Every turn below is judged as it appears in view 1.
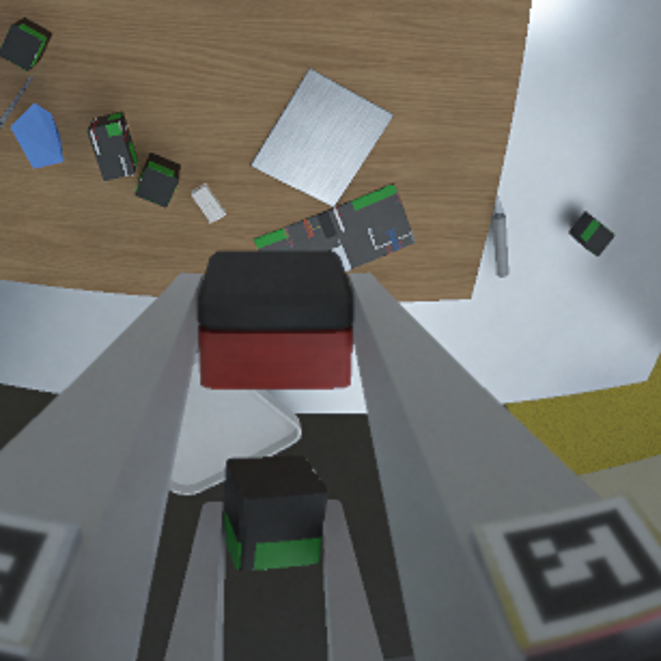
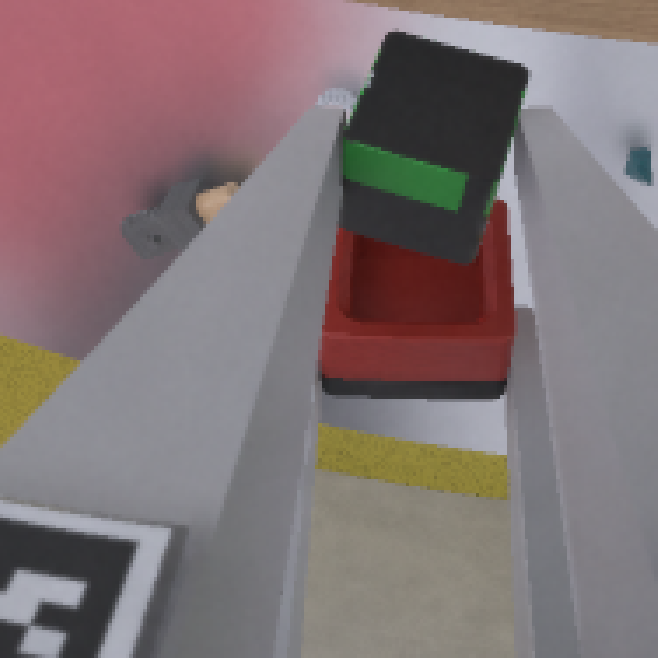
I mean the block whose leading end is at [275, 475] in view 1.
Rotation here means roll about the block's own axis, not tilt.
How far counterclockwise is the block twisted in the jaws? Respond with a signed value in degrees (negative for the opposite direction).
+15.4
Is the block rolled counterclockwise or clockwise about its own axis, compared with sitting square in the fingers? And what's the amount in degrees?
Counterclockwise, 15.4 degrees
